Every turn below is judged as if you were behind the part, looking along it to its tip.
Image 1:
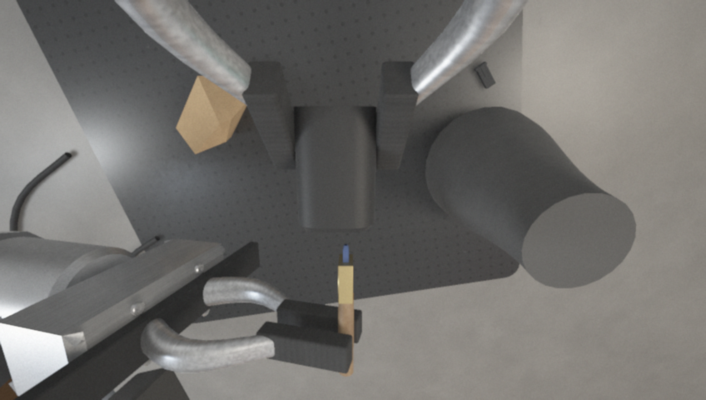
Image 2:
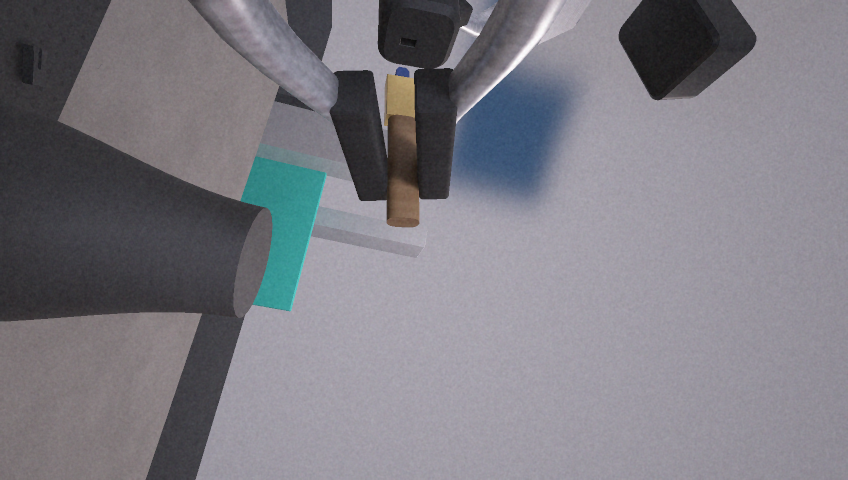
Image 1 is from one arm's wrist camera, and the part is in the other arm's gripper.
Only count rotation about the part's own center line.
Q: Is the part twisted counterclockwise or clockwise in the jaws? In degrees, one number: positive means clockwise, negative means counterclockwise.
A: 14
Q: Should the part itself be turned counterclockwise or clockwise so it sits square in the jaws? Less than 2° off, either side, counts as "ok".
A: Counterclockwise
